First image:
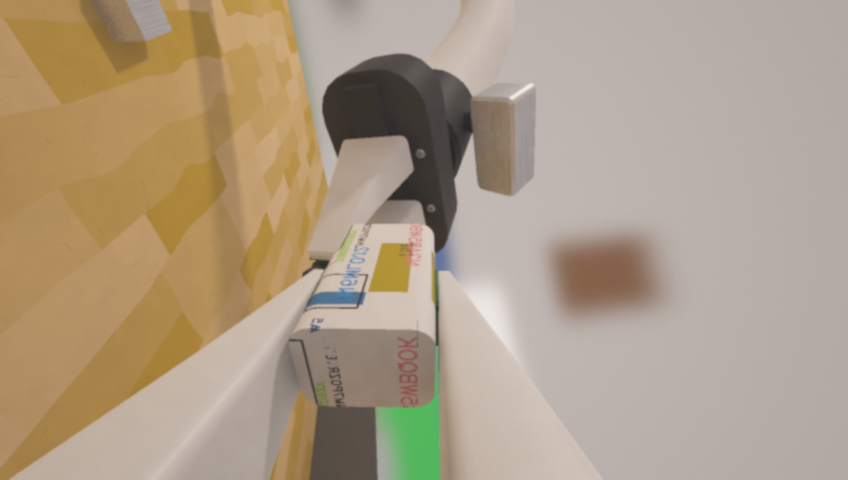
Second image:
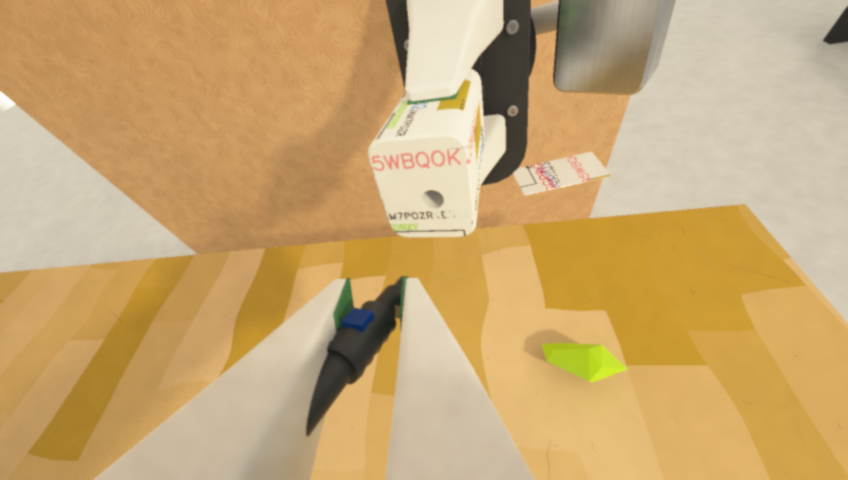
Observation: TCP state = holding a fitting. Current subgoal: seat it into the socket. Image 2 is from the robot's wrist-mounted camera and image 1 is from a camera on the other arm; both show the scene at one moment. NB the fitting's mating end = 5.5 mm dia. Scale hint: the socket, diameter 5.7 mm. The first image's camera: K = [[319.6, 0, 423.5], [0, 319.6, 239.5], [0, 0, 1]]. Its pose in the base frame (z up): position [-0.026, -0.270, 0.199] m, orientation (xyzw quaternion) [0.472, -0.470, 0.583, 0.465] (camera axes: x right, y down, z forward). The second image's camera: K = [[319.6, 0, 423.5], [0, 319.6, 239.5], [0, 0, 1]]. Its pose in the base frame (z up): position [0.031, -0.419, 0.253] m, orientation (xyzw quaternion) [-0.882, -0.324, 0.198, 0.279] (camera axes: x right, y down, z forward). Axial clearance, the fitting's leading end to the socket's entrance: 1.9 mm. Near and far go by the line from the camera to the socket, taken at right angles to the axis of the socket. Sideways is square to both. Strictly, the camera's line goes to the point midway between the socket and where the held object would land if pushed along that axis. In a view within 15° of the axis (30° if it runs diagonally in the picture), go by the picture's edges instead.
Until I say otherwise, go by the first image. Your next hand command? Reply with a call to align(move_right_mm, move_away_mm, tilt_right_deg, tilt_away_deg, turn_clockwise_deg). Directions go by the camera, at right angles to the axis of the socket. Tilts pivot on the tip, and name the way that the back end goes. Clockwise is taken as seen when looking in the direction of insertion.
align(21.0, -25.4, -19, -1, 0)
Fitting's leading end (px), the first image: [308, 277]
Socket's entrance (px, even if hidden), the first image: [385, 249]
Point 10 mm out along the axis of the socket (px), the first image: [388, 236]
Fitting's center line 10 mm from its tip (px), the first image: [323, 267]
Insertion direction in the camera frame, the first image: [-0.02, 0.47, -0.88]
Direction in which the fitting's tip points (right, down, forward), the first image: [-0.31, 0.30, -0.90]
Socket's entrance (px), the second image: [432, 199]
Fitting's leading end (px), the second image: [406, 282]
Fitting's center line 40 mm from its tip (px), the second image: [327, 380]
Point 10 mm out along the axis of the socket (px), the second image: [425, 224]
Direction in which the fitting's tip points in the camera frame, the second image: [0.38, -0.41, 0.83]
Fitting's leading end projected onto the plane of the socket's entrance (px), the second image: [407, 278]
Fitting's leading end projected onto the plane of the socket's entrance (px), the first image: [306, 280]
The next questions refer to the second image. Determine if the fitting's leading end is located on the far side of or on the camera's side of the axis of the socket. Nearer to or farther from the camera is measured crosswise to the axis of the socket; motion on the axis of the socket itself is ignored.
Far side
